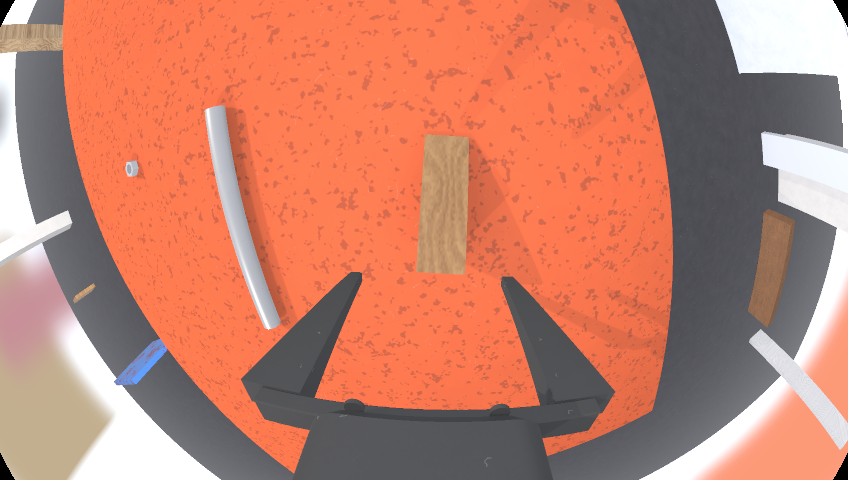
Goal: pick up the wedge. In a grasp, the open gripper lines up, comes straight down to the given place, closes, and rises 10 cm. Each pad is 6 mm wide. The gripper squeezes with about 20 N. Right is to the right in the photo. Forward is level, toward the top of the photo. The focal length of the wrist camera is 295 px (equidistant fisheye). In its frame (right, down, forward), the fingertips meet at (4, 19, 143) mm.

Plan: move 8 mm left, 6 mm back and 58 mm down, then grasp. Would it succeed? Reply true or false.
true
